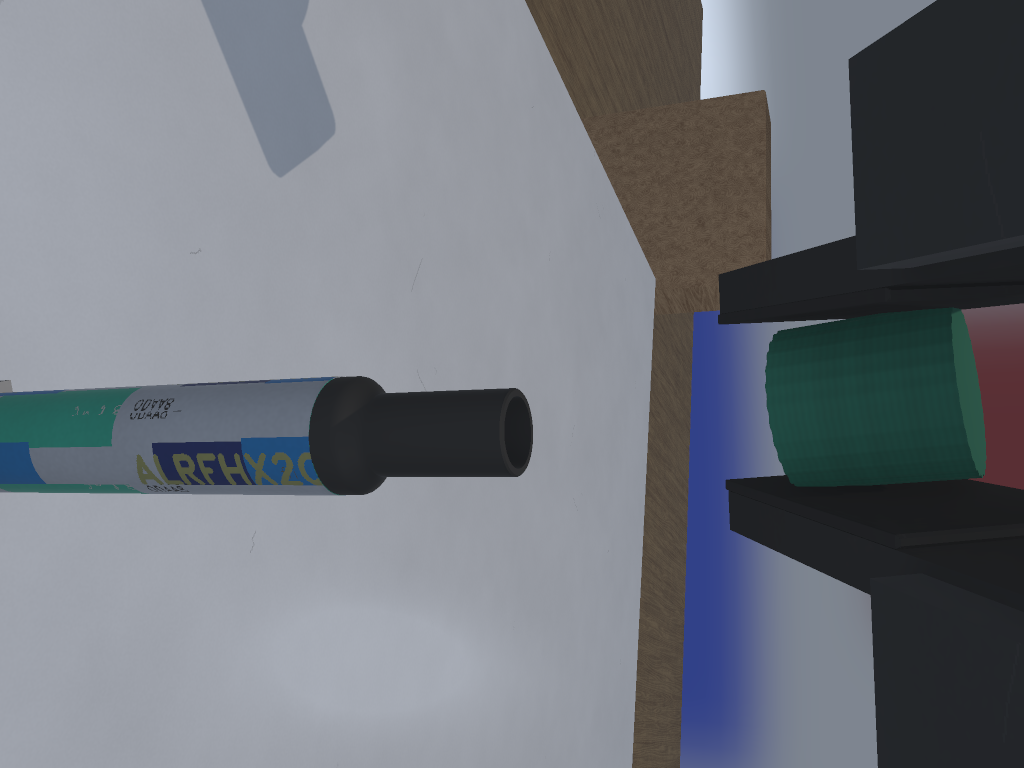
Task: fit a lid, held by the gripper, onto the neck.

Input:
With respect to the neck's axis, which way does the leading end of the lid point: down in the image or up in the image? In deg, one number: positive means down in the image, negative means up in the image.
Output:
5

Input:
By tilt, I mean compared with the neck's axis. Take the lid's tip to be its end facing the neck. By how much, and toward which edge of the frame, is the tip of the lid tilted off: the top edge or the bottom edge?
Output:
5° toward the bottom edge

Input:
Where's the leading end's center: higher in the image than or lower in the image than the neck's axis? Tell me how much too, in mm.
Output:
1.9 mm higher

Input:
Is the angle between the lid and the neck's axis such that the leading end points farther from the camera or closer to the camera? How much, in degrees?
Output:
13 degrees farther

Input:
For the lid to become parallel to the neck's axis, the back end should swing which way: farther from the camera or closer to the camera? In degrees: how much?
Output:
13 degrees farther

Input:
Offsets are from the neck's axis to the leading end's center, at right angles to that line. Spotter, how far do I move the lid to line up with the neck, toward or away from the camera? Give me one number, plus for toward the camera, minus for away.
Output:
-8.9 mm

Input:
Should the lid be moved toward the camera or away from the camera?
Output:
away from the camera

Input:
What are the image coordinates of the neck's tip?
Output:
x=518, y=432

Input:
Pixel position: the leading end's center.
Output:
x=792, y=409

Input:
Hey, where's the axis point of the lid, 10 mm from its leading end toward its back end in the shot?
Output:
x=894, y=397

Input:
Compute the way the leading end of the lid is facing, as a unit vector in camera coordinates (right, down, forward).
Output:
[-0.82, 0.13, 0.55]

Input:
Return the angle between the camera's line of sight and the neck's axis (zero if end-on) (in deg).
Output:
68

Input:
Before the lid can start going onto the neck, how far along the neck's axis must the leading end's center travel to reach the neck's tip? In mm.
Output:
34.5 mm

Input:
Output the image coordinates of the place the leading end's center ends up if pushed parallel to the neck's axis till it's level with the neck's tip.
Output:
x=490, y=417
